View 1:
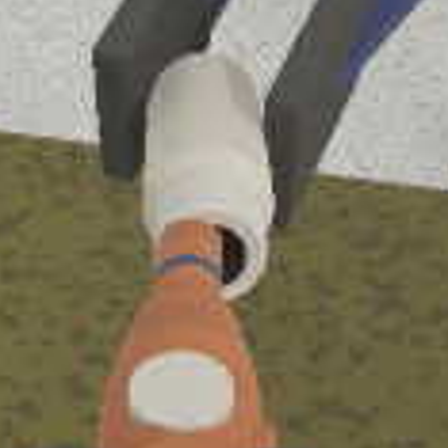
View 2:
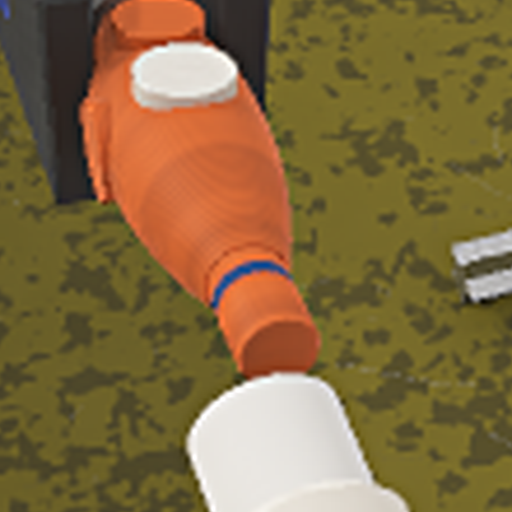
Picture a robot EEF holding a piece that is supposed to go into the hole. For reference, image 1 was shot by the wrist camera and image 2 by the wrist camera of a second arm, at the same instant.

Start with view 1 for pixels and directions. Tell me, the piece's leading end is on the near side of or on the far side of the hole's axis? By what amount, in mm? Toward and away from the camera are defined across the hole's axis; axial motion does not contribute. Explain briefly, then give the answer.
View 1: tip at [190, 241], hole at [210, 257]
View 2: tip at [280, 354], hole at [262, 423]
Let g be the gap along the axis, d the offset away from view 1's camera, and s the offset to the right in view 1
s ≈ -2.1 mm
In view 1 it looks -1.8 mm out along the axis: 0.48 g + 0.87 d + 0.01 s = -1.8
In view 2 it looks 4.4 mm out along the axis: 0.83 g - 0.53 d + 0.18 s = 4.4
Solving: g = 3.3 mm, d = -3.9 mm
So: Near side, 3.9 mm

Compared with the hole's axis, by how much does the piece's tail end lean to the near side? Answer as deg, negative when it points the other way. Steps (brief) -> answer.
Tip at [190, 241]
20 mm back along its center line: [183, 379]
If it were straight, that would be at [192, 345]
The difference has a component of 36.1 px to the far side
At about 8.93 px/mm, that's 36.1 / 8.93 = 4.0 mm
Its tail end leans asin(4.0 / 20) = 12° that way, so its tip points to the near side
So: -12

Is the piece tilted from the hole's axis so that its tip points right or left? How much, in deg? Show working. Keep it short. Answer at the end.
Tip at [190, 241]
20 mm back along its center line: [183, 379]
If it were straight, that would be at [192, 345]
The difference has a component of 10.3 px left
At about 10.88 px/mm, that's 10.3 / 10.88 = 0.9 mm
Its tail end leans asin(0.9 / 20) = 3° that way, so its tip points right
So: Right, 3°
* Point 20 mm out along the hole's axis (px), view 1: [215, 360]
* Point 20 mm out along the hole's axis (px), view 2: [188, 236]
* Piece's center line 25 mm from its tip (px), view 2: [198, 176]
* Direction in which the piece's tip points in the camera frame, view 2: [0.31, 0.73, -0.61]
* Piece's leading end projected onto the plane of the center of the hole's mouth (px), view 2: [293, 386]
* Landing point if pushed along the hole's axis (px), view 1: [189, 227]

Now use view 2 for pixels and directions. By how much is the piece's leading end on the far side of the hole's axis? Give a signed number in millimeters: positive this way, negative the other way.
-2.9
